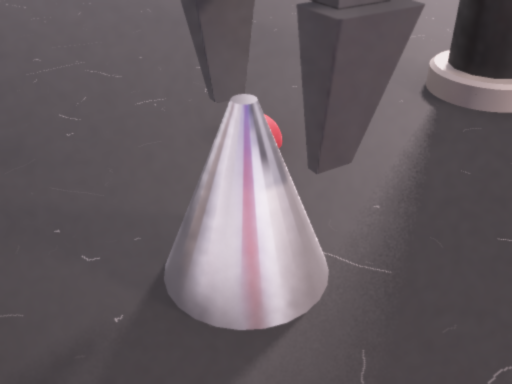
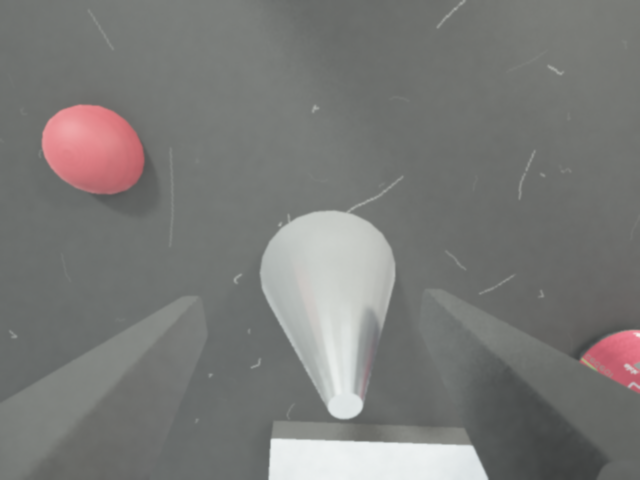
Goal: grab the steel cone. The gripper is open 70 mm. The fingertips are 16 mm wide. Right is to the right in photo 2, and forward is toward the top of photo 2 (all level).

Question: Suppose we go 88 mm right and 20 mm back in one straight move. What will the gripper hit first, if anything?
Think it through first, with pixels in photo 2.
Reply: Path of the gripper's tip: (313, 312) to (560, 354)
Height above the table: 61 mm to 61 mm
After 33 mm, a finger hits the steel cone at (305, 348).
Answer: The steel cone
